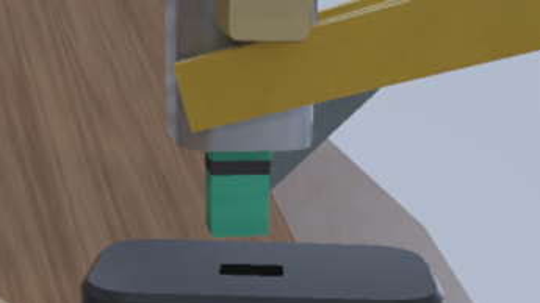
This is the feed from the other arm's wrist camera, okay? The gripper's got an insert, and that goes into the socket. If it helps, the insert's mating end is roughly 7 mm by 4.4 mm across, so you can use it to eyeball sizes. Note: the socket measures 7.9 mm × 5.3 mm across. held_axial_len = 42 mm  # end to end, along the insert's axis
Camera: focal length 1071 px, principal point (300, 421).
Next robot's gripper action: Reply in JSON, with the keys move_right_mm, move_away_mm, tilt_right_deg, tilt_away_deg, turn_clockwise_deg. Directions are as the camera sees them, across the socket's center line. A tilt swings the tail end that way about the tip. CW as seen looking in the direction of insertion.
{"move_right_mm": 1.9, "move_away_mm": 1.4, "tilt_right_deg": 0, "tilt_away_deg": 4, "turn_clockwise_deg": 13}

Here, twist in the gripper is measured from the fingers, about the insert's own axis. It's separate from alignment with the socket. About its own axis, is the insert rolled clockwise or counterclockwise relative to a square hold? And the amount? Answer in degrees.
counterclockwise, 13°
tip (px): (236, 231)
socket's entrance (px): (251, 270)
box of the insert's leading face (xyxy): [205, 225, 268, 237]
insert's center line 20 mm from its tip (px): (239, 59)
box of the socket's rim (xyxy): [218, 263, 283, 276]
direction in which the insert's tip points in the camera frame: [-0.04, 0.89, 0.45]
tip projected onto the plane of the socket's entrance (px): (236, 272)
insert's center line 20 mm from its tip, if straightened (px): (238, 58)
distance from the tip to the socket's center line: 2.4 mm
